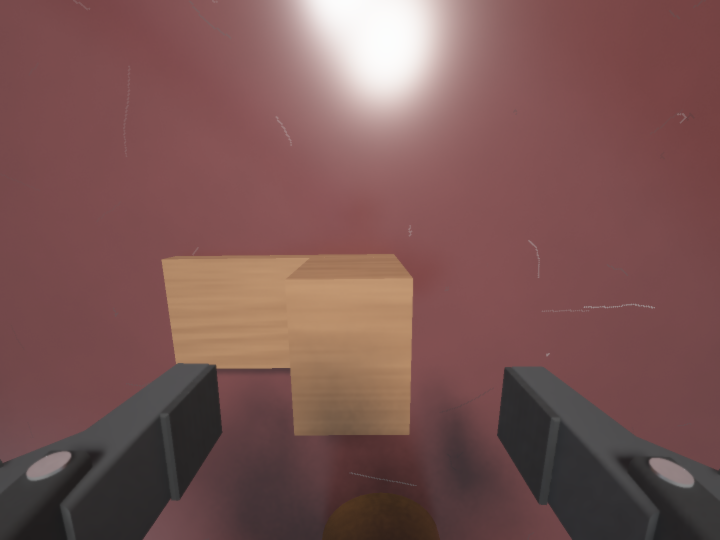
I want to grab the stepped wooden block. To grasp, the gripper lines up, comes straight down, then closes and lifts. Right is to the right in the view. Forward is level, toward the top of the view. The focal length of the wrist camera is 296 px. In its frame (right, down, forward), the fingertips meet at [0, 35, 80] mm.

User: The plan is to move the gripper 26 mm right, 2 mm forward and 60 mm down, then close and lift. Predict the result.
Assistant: A finger hits the stepped wooden block on the way in.

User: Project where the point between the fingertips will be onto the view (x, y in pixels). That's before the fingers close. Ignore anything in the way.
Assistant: [416, 316]

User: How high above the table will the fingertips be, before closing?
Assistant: 11 mm
